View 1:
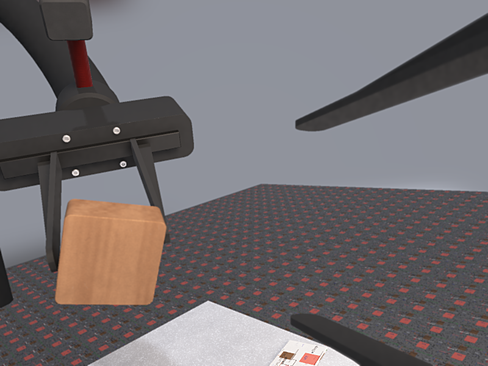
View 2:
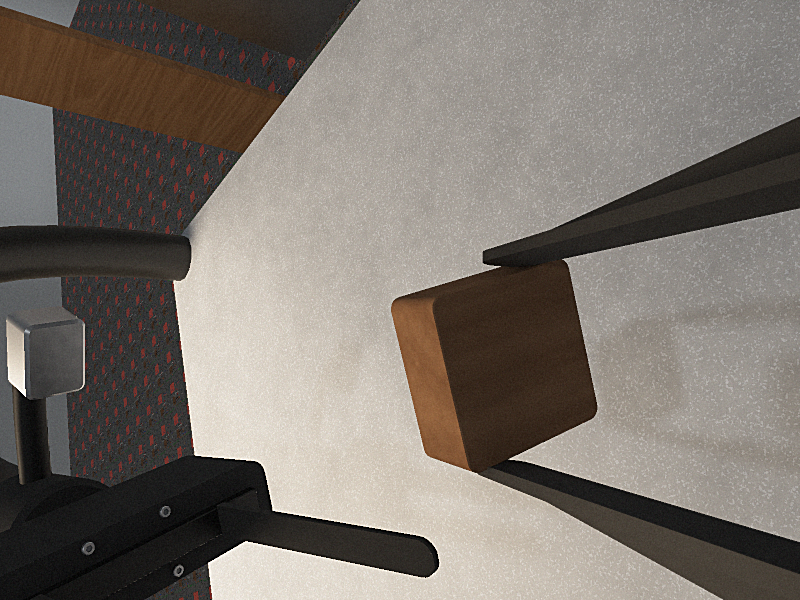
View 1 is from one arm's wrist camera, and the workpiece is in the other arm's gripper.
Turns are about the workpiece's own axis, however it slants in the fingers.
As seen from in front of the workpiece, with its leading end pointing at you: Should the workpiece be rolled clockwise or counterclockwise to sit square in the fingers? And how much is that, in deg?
19 degrees counterclockwise
